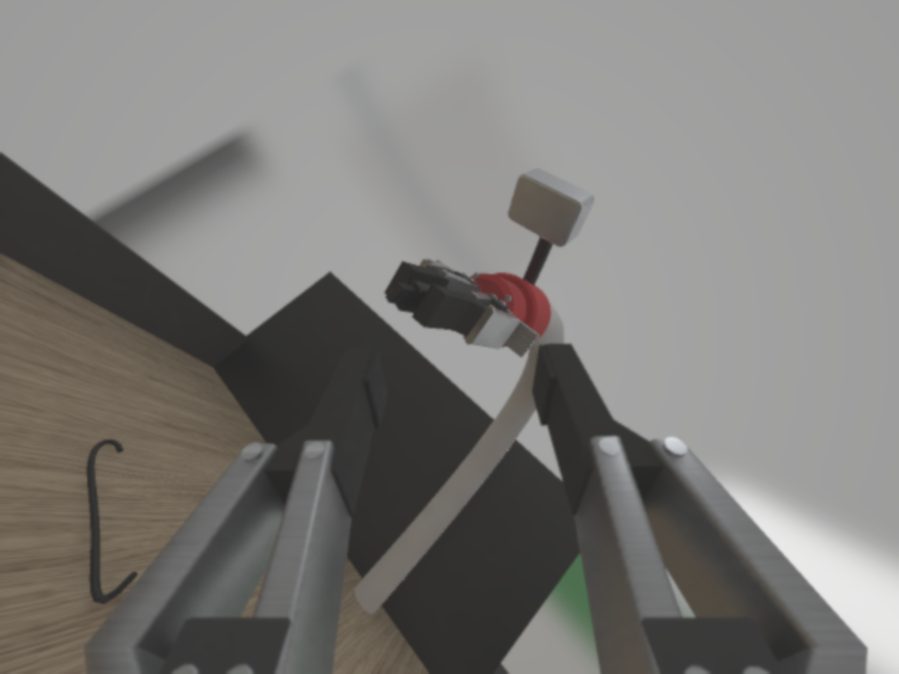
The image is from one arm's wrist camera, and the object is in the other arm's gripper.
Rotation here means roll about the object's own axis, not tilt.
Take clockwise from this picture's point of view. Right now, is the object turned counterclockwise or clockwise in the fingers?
Clockwise
